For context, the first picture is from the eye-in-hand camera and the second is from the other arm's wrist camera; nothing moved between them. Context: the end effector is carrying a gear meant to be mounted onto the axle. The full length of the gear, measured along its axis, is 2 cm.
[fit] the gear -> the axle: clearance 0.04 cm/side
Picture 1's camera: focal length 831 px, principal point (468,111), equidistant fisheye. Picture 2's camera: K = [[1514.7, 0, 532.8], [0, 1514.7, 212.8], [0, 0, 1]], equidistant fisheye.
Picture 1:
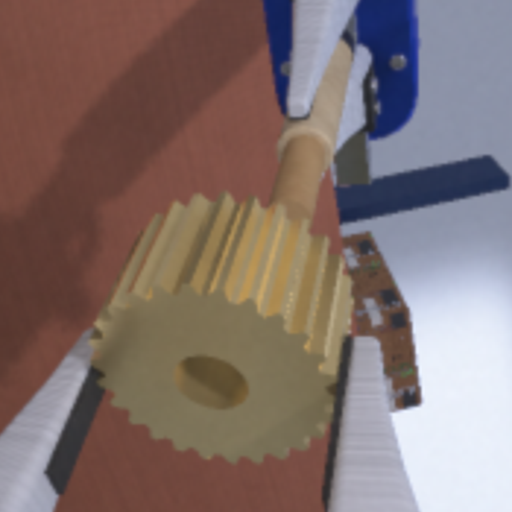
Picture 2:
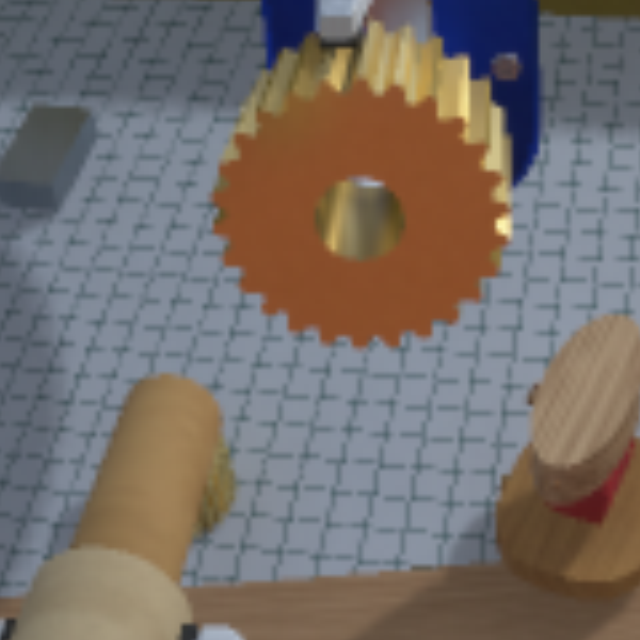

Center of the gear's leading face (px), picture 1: (240,287)
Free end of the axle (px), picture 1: (288,219)
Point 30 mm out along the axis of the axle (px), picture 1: (265,318)
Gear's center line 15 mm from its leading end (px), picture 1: (219,355)
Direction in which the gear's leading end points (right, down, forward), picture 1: [-0.01, -0.47, 0.88]
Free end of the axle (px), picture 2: (172,416)
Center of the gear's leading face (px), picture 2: (359,219)
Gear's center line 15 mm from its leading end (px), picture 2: (369,166)
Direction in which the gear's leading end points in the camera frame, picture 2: [0.02, 0.43, -0.90]
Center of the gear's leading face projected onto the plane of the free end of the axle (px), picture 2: (320,416)
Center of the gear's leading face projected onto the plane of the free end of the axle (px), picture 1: (277,158)
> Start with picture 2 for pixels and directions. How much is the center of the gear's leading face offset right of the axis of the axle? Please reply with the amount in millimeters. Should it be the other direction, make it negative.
13.4
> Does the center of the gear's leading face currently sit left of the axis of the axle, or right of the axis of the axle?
Right
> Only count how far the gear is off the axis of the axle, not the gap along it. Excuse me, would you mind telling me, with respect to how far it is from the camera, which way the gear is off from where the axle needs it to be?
Too near the camera
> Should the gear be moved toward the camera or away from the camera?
away from the camera
